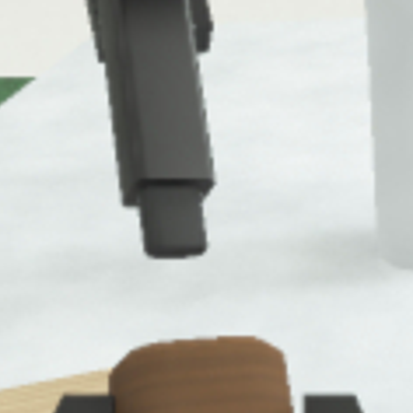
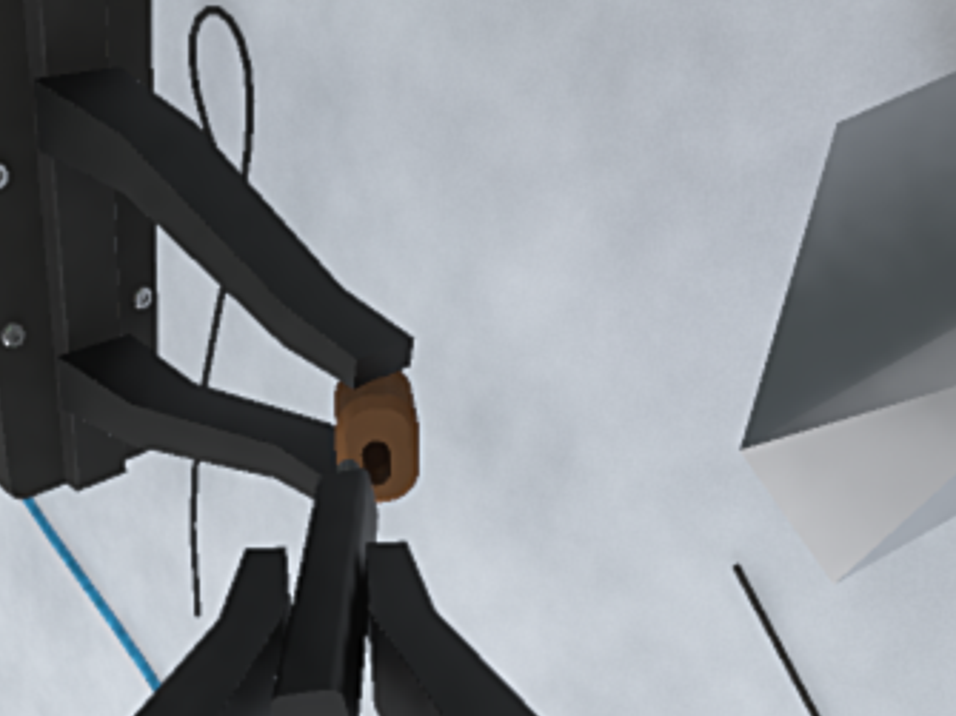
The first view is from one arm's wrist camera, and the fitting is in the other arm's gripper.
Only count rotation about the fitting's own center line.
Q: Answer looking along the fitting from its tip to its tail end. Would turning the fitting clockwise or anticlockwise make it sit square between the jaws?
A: Anticlockwise
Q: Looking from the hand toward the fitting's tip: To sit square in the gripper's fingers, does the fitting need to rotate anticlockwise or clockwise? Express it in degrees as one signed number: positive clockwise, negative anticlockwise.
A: 10.2
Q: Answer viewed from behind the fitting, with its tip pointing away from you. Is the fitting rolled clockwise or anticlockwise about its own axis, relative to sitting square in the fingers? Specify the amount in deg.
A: Anticlockwise, 10.2°
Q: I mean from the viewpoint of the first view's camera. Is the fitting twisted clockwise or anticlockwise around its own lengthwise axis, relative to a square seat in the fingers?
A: Clockwise
